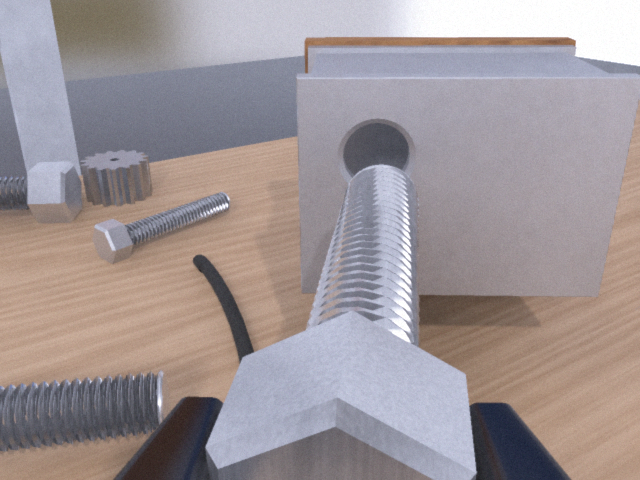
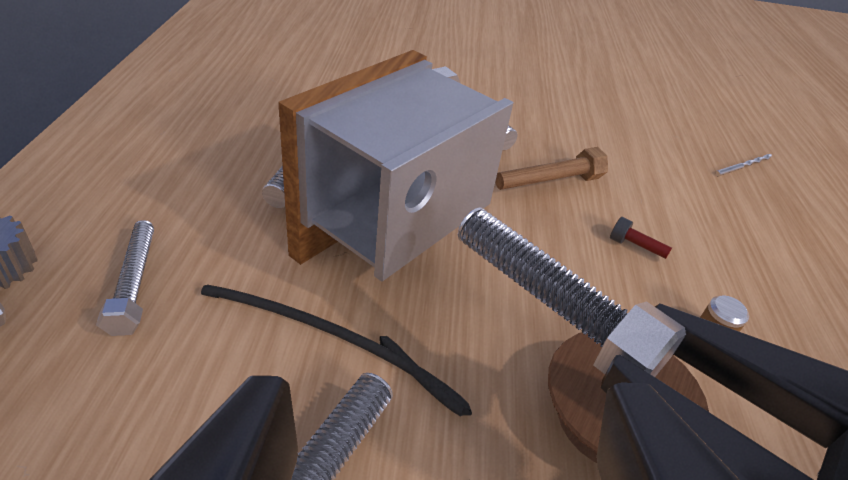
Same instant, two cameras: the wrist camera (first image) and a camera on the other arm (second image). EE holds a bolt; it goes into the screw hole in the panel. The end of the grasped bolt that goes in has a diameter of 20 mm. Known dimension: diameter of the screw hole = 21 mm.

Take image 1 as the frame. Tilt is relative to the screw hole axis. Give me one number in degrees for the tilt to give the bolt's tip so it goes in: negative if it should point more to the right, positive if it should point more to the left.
+5.6°
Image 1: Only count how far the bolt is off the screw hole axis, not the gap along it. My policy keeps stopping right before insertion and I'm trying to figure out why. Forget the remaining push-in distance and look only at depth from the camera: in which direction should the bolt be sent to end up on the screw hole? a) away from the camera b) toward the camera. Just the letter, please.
b
